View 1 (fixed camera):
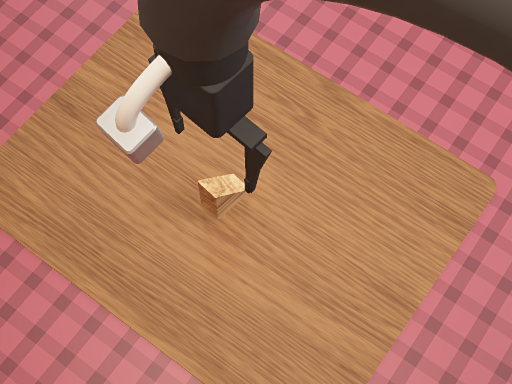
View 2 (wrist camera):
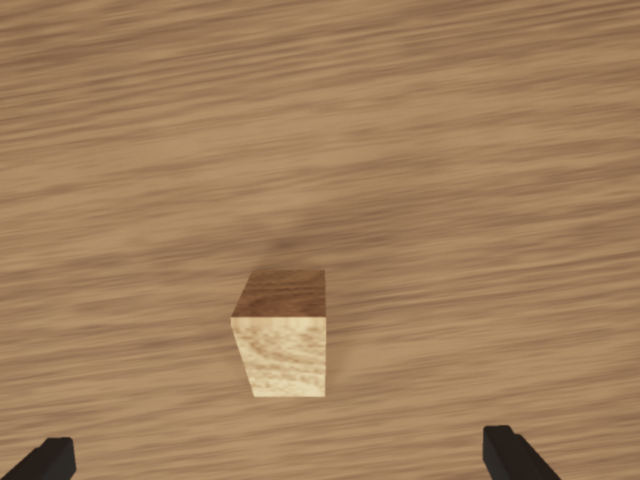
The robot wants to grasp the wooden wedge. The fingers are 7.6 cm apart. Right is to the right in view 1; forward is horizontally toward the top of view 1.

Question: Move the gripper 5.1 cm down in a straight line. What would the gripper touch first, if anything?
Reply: Nothing
